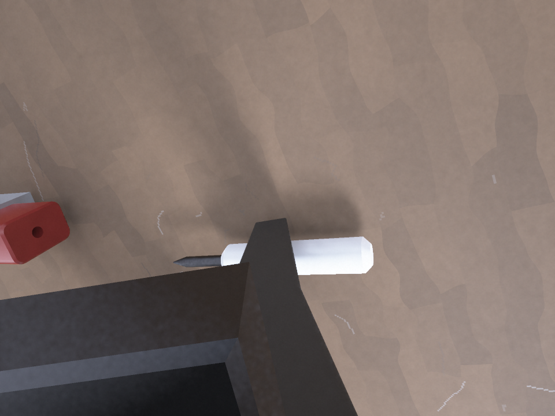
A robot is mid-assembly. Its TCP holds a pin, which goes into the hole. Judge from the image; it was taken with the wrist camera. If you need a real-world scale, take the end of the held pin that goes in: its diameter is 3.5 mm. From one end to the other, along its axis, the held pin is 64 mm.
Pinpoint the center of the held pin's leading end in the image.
(173, 262)

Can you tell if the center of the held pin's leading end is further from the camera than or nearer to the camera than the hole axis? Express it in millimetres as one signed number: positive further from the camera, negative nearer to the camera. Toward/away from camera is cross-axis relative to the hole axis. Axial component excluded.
15.4

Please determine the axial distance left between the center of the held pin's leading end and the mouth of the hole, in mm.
42.5

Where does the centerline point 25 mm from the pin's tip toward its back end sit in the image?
(242, 259)

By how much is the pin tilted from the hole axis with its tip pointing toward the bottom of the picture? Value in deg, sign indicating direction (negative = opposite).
2.7

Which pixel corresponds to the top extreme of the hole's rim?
(38, 226)

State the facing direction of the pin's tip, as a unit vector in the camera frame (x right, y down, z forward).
[-0.93, 0.09, 0.35]

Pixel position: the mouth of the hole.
(37, 232)

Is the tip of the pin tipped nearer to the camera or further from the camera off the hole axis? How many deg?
0.9° further

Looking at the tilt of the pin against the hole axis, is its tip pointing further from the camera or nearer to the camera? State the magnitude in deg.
0.9° further

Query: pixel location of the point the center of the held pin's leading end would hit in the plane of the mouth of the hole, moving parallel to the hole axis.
(76, 260)

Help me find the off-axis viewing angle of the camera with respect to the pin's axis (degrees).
52.8

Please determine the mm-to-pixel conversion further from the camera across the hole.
2.9

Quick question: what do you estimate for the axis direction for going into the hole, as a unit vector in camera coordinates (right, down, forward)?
[-0.94, 0.04, 0.34]
